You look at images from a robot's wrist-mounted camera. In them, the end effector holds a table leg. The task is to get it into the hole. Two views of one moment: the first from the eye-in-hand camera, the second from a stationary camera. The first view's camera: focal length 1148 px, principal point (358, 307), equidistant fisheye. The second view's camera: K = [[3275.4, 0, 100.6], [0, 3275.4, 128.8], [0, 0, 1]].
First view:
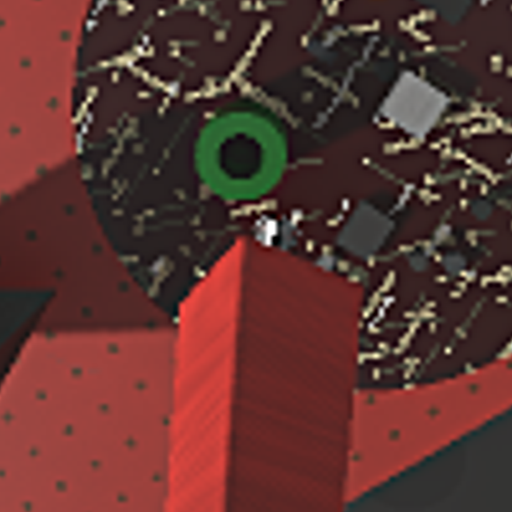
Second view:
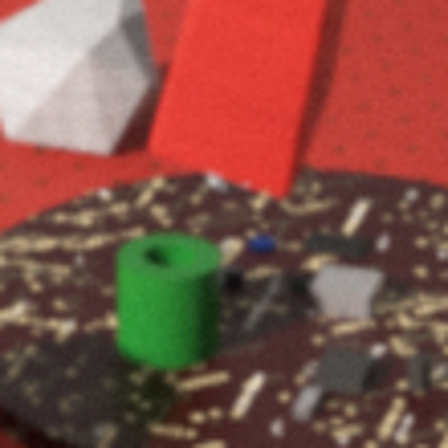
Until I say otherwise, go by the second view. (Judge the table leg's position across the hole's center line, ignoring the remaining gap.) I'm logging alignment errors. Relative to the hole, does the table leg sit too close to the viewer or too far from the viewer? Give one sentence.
It sits too close to the viewer.

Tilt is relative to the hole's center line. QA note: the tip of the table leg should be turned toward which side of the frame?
Right

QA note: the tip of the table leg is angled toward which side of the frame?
Left

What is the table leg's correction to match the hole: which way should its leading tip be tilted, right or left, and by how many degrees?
Right, 6 degrees

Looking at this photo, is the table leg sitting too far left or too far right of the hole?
It's sitting too far right.

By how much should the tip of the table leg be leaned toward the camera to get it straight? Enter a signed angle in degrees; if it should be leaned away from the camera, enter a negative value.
33°

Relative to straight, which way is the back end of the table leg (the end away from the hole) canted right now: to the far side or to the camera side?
Camera side

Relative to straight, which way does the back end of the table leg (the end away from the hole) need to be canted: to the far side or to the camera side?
Far side
